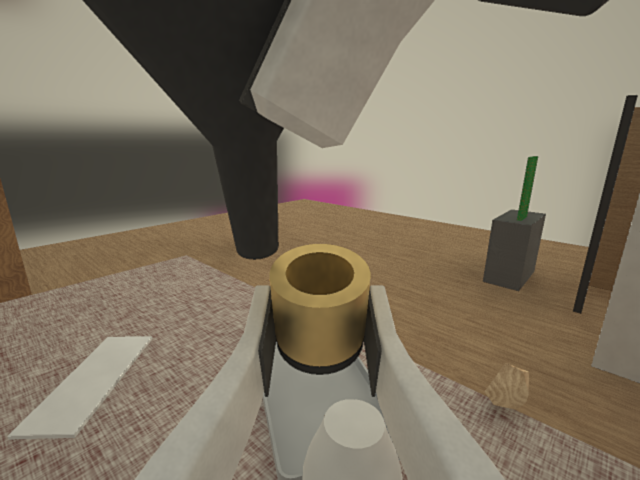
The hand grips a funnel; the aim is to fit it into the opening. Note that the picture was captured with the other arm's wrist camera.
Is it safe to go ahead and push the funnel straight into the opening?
Not yet. Shift the funnel 14.9 mm right and 7.3 mm closer to the camera. Then guide it straight in.
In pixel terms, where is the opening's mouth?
(319, 271)
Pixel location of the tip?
(257, 247)
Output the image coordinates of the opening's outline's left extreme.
(285, 274)
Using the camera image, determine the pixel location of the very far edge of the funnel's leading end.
(258, 235)
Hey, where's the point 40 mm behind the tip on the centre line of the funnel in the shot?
(236, 69)
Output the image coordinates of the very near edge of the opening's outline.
(324, 295)
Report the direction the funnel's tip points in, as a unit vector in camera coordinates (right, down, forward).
[0.00, 0.83, 0.56]
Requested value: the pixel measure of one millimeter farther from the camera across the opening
2.6
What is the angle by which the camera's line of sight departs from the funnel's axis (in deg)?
56°
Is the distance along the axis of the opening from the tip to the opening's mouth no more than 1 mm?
no
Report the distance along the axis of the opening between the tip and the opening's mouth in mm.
3.5 mm
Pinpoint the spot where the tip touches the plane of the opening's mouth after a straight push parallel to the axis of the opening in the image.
(259, 258)
